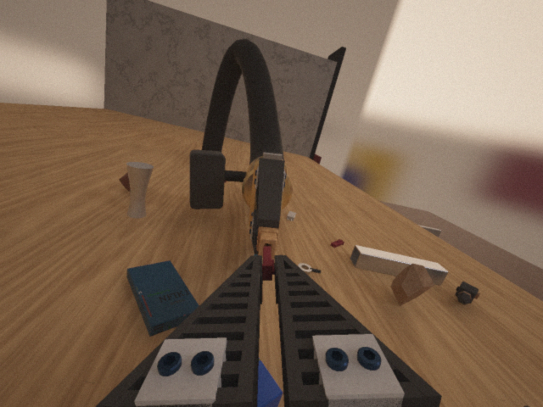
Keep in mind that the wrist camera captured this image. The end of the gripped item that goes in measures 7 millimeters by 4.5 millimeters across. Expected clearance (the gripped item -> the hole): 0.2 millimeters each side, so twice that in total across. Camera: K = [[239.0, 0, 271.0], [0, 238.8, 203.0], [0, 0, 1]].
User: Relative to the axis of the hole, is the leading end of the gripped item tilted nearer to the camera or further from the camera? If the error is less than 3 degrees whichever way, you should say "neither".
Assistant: neither

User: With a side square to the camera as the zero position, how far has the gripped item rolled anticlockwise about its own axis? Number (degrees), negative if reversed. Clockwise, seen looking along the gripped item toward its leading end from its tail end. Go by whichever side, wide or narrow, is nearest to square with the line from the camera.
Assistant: 0

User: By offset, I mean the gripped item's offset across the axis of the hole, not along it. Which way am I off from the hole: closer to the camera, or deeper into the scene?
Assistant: Closer to the camera.

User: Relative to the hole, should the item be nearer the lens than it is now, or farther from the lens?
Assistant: Farther

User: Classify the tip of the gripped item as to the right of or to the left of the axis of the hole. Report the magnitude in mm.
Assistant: 0 mm

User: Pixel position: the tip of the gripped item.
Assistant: (267, 251)

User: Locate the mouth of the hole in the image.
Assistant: (267, 248)

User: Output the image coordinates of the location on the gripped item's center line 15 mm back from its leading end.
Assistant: (267, 264)

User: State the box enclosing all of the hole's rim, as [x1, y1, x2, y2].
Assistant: [263, 243, 272, 254]

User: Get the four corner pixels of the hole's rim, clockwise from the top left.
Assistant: (264, 243), (272, 243), (270, 254), (263, 253)

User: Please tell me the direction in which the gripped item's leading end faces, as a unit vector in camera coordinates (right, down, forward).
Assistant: [-0.02, -0.27, 0.96]

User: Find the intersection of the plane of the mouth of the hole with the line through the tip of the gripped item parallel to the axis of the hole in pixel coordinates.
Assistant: (267, 245)

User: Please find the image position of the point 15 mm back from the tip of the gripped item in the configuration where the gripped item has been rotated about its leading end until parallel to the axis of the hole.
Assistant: (267, 264)
